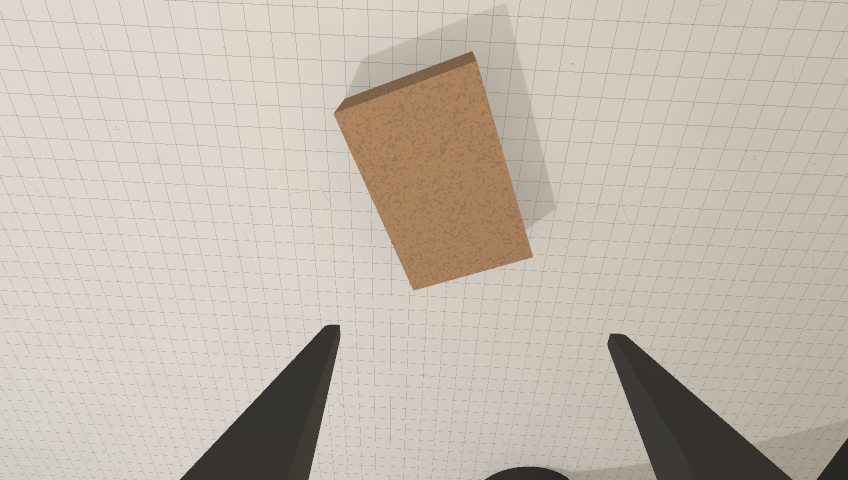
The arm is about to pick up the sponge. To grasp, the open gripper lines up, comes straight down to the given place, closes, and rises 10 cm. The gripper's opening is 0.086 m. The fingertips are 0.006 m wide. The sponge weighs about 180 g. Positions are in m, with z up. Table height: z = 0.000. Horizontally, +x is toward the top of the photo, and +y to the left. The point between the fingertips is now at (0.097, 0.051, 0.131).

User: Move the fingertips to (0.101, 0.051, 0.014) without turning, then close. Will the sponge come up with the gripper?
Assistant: No

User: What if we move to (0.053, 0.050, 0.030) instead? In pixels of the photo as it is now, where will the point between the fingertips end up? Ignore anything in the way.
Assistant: (459, 273)

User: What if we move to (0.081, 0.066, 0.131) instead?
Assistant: (428, 371)
